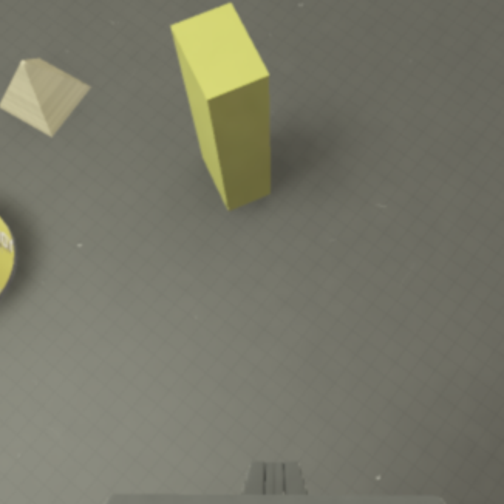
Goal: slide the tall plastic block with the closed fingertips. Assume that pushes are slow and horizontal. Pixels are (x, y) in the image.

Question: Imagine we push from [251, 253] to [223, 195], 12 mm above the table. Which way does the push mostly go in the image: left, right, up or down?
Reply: up

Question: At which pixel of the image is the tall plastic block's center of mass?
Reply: [229, 124]

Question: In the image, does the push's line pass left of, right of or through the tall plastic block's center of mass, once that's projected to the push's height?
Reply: Left of it

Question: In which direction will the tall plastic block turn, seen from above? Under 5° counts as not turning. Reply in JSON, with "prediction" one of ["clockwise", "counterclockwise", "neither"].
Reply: {"prediction": "clockwise"}
